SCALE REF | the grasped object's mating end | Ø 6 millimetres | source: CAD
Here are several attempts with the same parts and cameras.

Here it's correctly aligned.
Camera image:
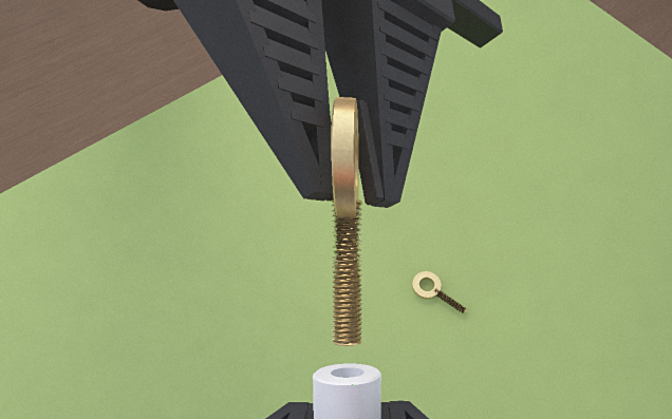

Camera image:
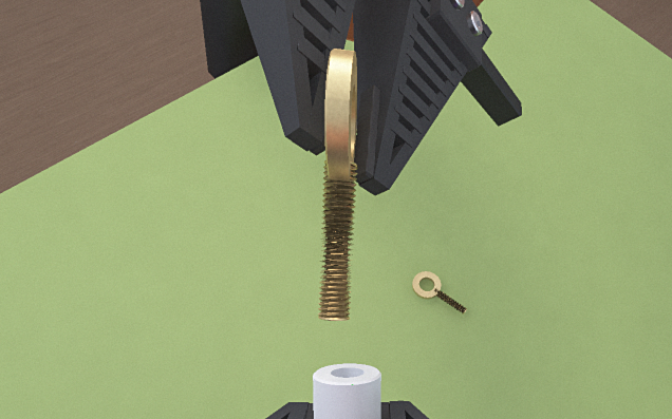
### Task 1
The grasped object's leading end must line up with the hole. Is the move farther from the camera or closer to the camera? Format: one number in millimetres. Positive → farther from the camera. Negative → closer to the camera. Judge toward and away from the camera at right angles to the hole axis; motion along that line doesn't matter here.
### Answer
6
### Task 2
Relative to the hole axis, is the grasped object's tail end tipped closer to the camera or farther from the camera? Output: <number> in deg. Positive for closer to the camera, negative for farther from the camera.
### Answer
-2
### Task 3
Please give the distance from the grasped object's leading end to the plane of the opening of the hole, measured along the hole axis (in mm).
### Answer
12 mm

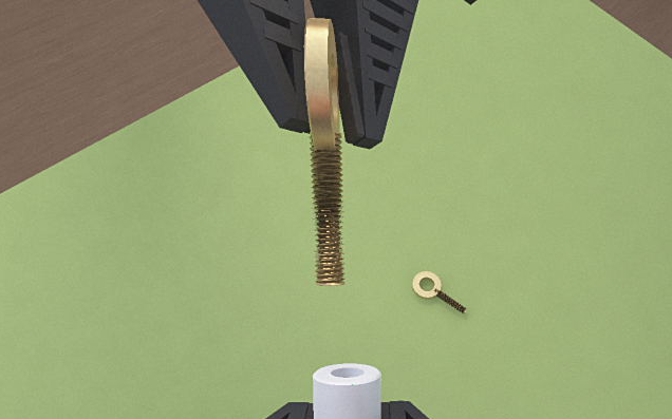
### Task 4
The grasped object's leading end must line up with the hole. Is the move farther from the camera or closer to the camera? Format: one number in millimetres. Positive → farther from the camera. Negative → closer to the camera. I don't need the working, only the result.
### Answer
0
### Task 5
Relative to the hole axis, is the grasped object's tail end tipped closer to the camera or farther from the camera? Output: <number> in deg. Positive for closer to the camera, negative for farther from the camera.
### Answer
1
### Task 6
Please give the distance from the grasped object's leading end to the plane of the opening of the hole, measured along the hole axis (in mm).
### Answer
18 mm

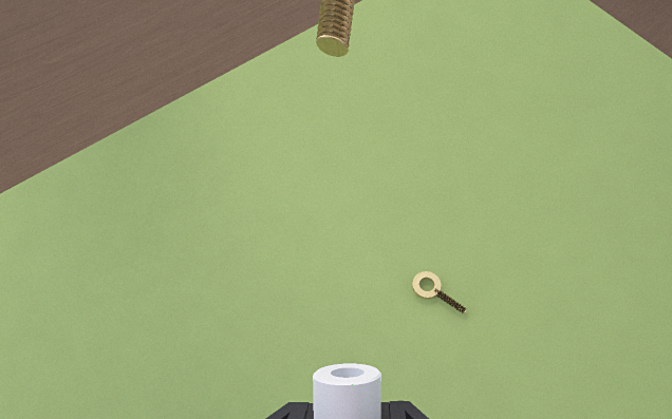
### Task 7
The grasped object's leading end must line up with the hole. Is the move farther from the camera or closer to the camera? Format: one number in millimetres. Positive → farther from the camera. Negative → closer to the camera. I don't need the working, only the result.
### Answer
-2
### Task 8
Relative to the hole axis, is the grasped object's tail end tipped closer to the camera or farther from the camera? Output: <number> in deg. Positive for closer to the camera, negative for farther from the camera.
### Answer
-8
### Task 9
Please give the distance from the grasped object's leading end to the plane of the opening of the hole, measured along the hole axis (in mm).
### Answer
61 mm

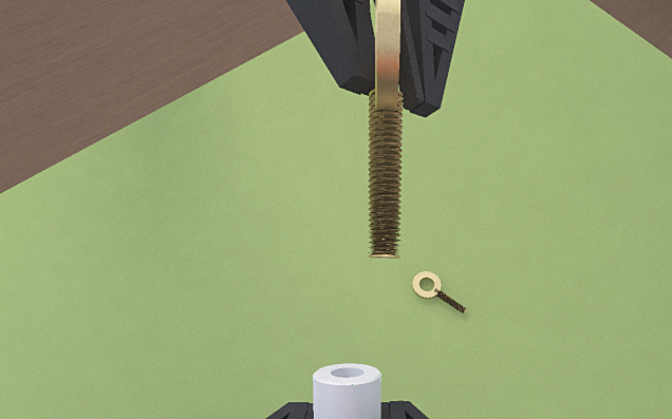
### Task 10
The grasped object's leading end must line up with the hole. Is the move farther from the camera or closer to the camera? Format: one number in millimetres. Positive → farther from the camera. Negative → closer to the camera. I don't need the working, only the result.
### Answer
7
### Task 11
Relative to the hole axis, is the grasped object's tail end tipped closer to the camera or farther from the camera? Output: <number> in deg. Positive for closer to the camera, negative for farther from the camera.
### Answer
-3
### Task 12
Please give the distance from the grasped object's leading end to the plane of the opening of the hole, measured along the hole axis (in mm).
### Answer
23 mm

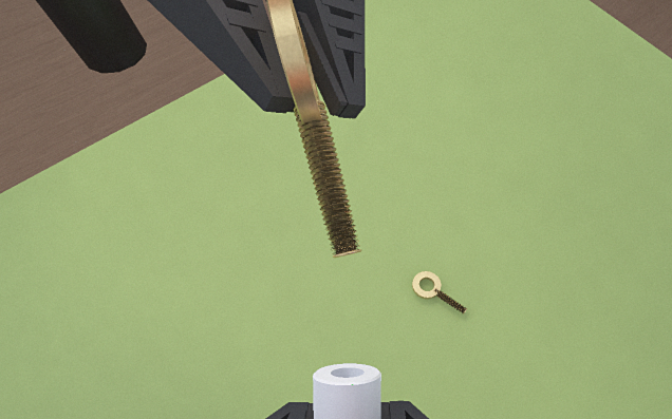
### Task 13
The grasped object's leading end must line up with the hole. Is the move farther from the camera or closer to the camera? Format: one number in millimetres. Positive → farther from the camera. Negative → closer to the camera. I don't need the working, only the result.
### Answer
0
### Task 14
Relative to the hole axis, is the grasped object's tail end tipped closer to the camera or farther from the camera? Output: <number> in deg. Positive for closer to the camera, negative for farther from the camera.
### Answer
-3
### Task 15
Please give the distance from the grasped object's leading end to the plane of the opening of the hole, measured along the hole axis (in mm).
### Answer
24 mm

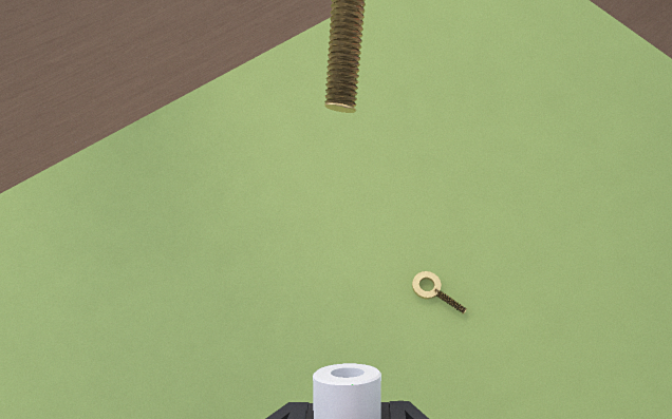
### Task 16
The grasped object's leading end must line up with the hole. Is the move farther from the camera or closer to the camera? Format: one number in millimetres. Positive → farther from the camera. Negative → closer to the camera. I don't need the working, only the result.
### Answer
-2
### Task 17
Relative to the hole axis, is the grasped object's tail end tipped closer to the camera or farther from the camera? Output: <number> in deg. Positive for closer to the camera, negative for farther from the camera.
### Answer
6
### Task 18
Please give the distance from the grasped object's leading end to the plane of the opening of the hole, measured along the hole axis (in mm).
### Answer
50 mm

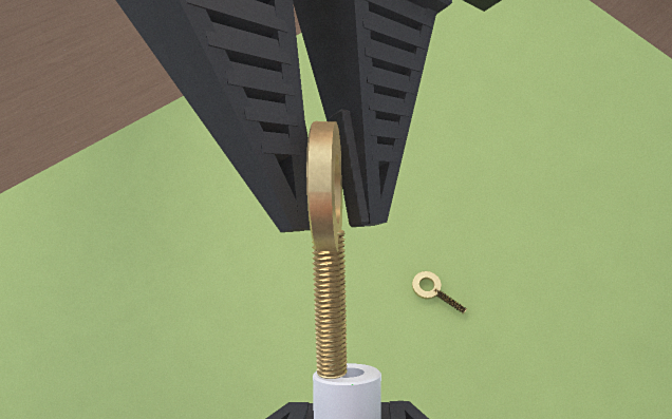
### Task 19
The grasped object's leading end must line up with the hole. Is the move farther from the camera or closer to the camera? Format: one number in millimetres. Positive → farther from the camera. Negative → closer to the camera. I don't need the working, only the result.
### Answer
2
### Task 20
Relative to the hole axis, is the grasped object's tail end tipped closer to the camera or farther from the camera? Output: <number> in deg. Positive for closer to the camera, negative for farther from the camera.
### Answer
9
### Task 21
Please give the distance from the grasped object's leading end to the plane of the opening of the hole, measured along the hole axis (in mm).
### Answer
1 mm
